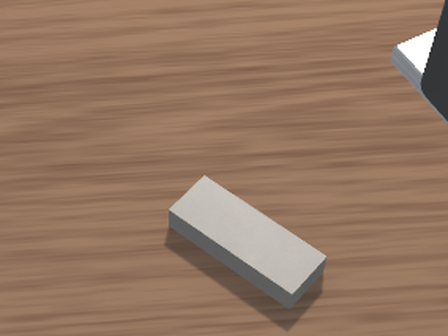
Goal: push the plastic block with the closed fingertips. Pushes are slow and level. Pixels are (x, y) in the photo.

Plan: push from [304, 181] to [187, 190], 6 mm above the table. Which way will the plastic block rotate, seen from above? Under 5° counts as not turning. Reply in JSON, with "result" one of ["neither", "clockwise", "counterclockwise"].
{"result": "counterclockwise"}
